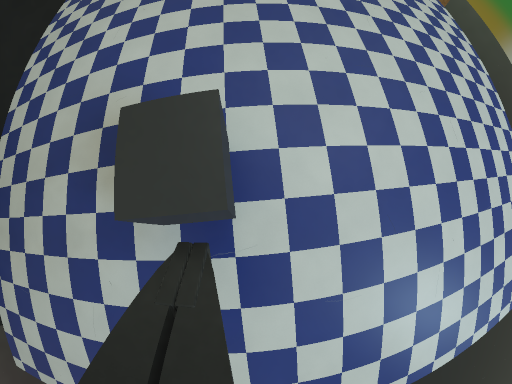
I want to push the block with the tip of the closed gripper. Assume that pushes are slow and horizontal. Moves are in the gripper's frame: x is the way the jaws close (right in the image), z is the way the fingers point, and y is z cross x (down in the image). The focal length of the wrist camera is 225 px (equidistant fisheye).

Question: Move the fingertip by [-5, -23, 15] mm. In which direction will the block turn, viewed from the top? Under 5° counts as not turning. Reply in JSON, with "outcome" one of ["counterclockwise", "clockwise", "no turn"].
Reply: {"outcome": "no turn"}

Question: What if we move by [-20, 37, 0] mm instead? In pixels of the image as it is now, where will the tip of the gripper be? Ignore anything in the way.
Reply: [174, 298]

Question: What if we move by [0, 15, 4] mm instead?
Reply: [200, 269]

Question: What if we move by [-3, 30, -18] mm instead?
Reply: [193, 317]

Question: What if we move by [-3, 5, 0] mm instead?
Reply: [190, 261]

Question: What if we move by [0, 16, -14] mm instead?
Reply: [195, 296]

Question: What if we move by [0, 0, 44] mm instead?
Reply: [207, 212]
